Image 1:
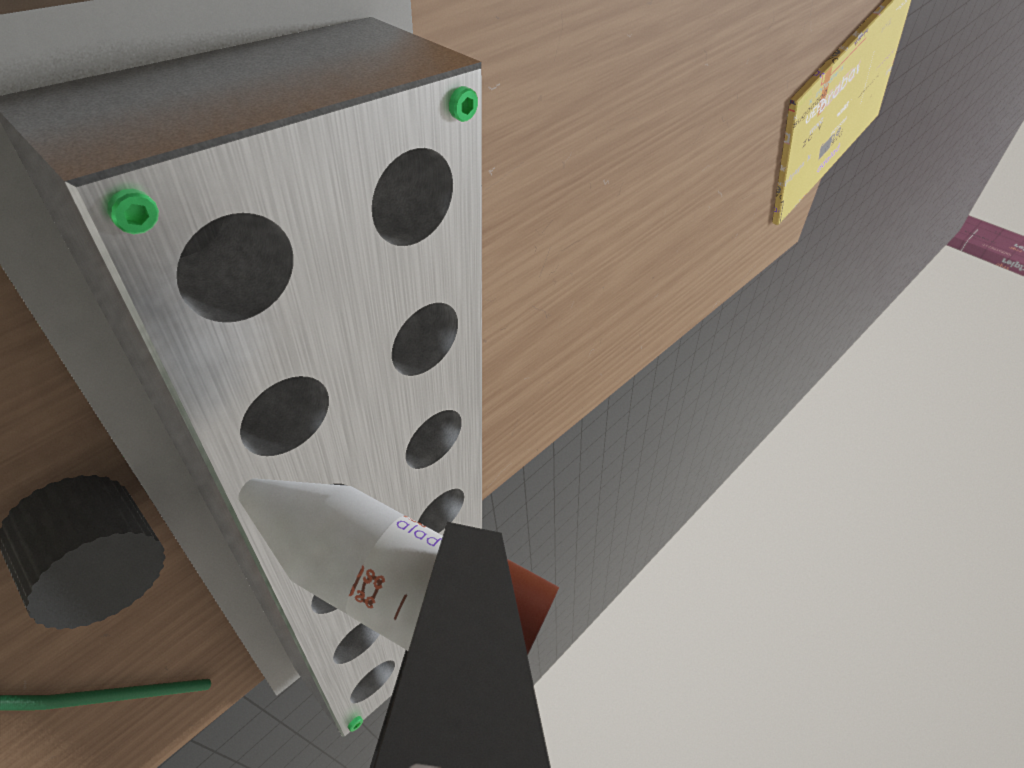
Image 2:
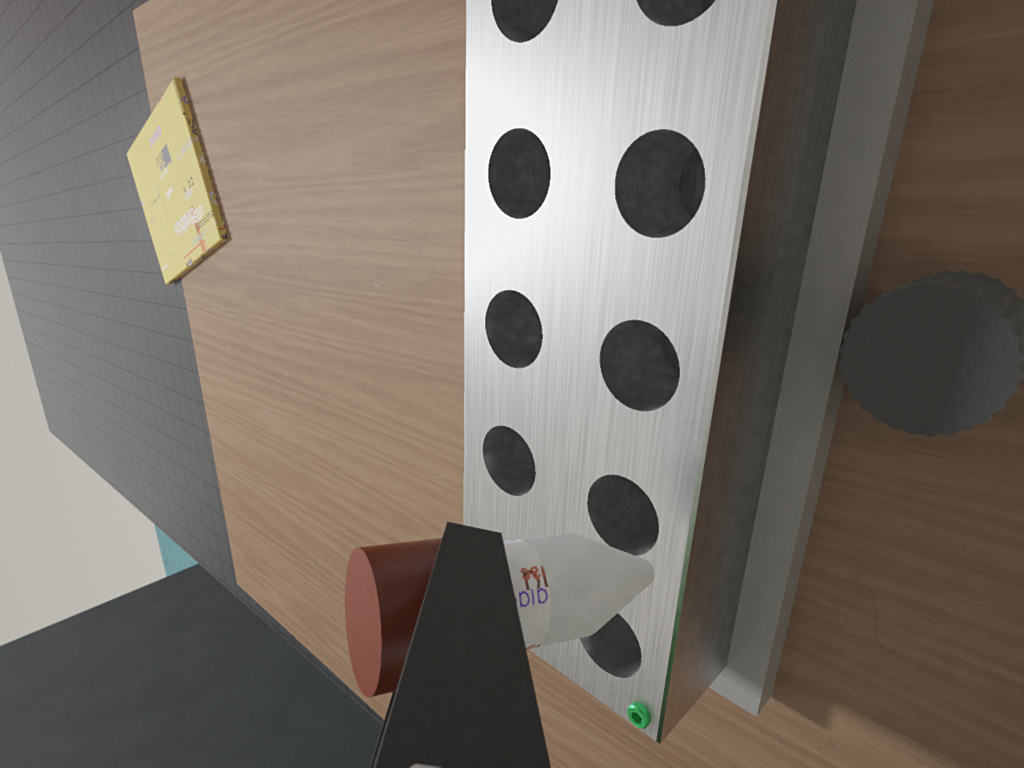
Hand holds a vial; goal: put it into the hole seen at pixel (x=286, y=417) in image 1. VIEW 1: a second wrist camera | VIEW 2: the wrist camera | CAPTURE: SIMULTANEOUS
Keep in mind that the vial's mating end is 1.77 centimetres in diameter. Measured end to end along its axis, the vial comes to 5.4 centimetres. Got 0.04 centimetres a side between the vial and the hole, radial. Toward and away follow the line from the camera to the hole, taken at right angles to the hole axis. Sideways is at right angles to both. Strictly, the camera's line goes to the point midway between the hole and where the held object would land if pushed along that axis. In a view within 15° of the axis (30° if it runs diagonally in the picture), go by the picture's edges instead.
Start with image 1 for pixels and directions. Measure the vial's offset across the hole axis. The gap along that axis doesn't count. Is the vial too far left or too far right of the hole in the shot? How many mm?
Left, 13.3 mm

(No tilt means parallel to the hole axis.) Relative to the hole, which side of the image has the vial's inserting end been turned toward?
Left

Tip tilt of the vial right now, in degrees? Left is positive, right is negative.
+18°

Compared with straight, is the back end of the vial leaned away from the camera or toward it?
Away from the camera

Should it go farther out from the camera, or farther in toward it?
Farther out from the camera, 4.0 mm.

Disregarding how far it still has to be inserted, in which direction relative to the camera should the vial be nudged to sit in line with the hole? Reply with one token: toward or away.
away
